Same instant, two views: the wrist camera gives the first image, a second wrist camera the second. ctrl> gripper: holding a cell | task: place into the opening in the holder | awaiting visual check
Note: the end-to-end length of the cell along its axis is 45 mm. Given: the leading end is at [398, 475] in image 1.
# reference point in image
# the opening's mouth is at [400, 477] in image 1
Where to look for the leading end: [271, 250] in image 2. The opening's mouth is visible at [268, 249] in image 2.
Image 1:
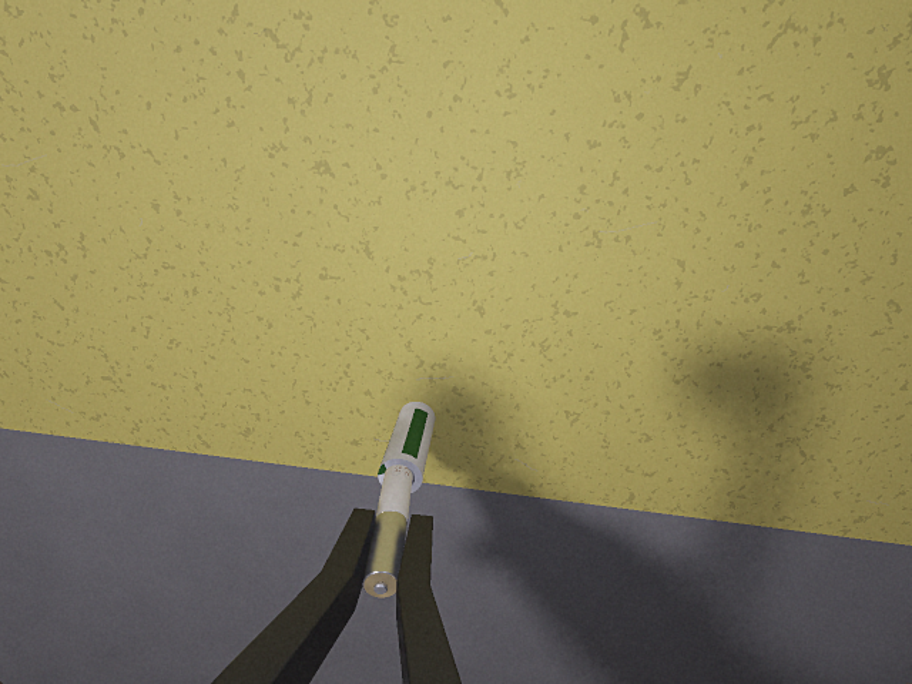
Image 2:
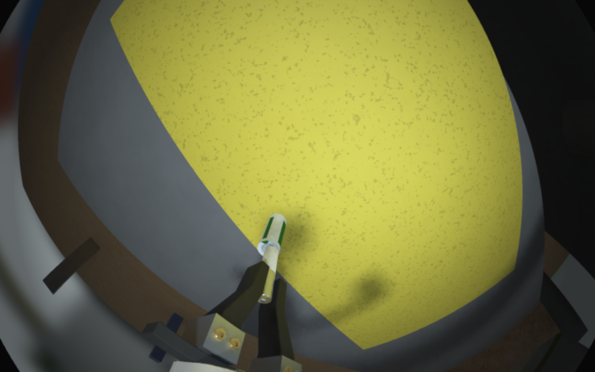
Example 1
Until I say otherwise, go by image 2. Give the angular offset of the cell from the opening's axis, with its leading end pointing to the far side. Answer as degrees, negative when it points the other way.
-3

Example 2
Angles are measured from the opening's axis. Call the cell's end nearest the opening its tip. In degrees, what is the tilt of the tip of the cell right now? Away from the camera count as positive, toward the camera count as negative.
-3°

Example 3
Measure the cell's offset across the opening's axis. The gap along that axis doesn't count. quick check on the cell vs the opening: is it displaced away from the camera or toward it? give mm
toward the camera, 3.0 mm
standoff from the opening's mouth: 3.4 mm
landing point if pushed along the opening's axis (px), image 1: [400, 469]
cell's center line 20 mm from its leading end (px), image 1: [391, 517]
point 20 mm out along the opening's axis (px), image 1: [388, 517]

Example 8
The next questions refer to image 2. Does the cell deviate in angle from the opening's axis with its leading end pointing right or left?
left

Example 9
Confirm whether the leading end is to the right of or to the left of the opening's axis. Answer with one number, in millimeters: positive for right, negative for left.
2.4

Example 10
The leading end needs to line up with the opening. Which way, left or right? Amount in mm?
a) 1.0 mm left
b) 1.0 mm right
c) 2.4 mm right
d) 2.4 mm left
d
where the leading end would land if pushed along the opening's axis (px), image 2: [272, 247]
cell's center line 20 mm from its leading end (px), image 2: [268, 270]
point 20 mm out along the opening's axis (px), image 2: [262, 267]
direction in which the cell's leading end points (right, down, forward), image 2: [0.03, -0.44, 0.90]
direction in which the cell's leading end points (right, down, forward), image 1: [-0.02, -0.38, 0.92]

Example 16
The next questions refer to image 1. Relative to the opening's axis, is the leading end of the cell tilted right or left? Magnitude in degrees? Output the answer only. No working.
left, 5°

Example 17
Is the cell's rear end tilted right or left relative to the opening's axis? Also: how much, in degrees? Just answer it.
right, 5°
